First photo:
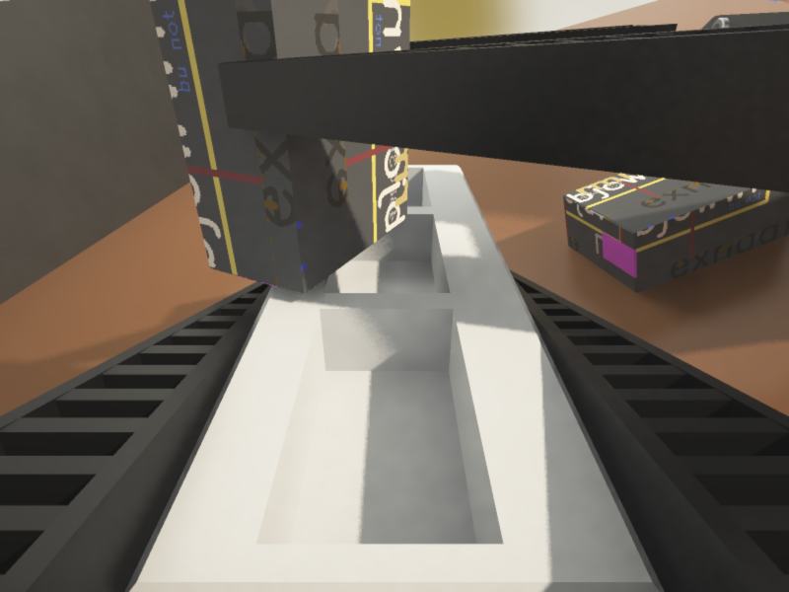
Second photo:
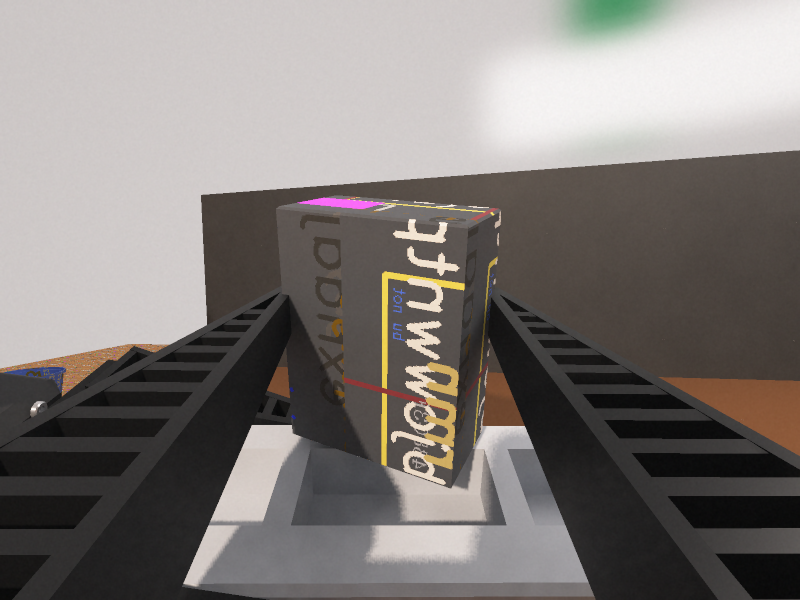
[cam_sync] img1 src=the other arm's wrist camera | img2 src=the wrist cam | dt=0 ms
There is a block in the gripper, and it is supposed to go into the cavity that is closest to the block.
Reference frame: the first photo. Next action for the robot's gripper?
Turn the block 27 degrees counterclockwise, as seen from its rear end. Move the block 18 mm right and 1 mm to the far side. Then slide it straight in.
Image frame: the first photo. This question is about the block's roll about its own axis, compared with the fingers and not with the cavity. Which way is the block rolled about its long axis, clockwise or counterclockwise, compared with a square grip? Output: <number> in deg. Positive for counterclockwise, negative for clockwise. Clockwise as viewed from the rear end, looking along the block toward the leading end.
-27
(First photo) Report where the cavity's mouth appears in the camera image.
(388, 246)
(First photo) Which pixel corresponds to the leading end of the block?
(320, 242)
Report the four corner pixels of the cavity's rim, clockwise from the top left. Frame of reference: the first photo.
(345, 213), (433, 213), (450, 292), (323, 292)
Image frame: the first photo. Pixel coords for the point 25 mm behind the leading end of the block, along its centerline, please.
(311, 145)
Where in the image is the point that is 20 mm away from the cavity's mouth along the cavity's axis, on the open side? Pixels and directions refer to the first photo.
(387, 173)
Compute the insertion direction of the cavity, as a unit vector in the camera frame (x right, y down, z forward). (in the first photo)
[0.00, 0.87, 0.50]
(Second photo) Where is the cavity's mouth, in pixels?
(398, 482)
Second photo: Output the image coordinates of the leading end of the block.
(388, 434)
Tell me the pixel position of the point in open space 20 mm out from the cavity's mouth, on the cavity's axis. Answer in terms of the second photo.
(399, 419)
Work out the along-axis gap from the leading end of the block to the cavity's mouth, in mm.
2
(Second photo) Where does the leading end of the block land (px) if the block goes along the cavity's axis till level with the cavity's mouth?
(388, 440)
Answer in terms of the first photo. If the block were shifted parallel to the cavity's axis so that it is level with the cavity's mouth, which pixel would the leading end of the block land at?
(320, 250)
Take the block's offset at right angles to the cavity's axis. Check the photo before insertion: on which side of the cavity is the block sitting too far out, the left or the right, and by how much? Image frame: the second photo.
The left, 3 mm
